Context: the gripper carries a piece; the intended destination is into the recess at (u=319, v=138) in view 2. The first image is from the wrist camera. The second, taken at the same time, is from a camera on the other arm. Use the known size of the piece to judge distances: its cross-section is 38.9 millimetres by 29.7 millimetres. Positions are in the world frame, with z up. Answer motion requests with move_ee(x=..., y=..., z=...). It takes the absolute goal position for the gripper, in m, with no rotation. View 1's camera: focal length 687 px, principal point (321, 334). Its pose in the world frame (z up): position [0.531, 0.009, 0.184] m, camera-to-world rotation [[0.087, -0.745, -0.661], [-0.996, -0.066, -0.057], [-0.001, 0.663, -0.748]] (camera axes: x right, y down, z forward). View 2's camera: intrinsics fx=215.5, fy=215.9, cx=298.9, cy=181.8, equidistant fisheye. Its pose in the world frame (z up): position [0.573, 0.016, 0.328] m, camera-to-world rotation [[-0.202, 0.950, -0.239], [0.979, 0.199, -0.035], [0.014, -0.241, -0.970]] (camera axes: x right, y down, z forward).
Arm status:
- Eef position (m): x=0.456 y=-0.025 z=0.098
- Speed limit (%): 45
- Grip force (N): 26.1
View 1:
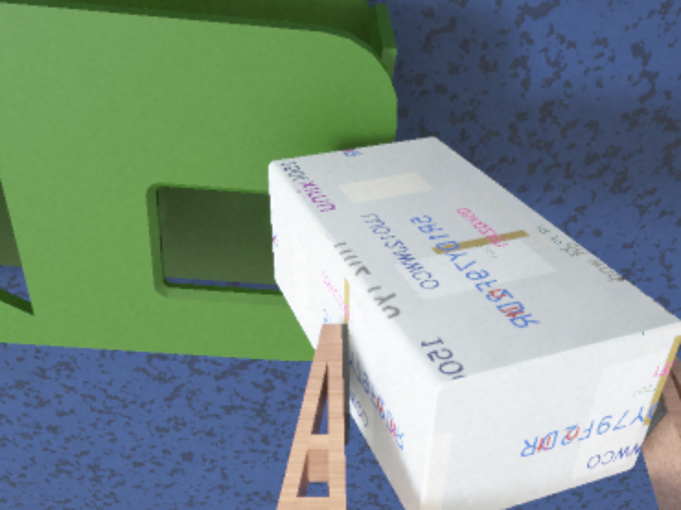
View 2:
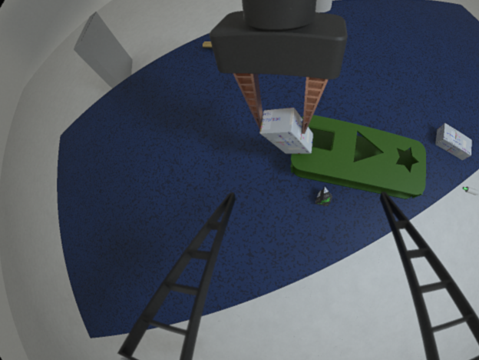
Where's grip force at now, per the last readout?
26.1 N
